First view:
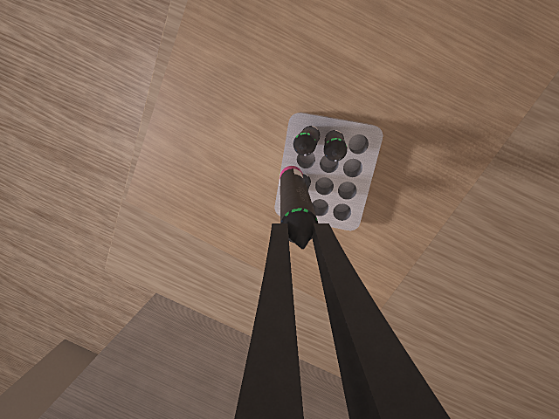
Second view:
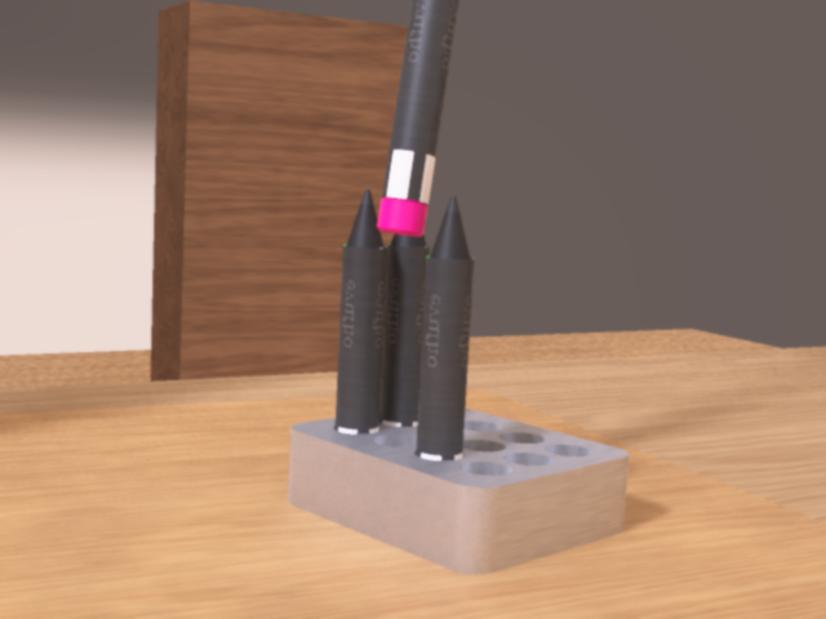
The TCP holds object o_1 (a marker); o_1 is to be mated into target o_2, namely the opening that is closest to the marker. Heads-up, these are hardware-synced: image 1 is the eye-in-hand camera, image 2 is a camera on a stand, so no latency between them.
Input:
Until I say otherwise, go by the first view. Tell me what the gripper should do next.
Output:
Swing the marker's back end 9° to the left, pivoting on its leading end. Shift the marker 5.2 mm to the right and 0.6 mm toward the top of the picture. Then push it straight in.
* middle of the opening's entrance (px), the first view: (305, 159)
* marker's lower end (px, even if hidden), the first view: (291, 176)
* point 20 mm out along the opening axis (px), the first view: (304, 162)
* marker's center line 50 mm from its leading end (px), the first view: (294, 194)
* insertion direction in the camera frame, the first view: [0.15, -0.31, 0.94]
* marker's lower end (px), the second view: (399, 233)
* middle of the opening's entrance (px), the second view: (396, 440)
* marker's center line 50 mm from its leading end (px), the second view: (420, 102)
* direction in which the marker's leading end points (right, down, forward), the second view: [-0.15, 0.99, 0.01]
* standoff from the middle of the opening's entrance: 81.2 mm
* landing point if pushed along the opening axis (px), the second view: (389, 443)
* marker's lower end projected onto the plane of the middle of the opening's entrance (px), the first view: (300, 159)
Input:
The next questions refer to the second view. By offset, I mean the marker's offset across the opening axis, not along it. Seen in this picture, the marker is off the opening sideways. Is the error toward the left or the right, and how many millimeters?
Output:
Toward the left, 2.7 mm
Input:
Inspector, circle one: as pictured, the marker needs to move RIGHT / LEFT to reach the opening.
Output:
Right
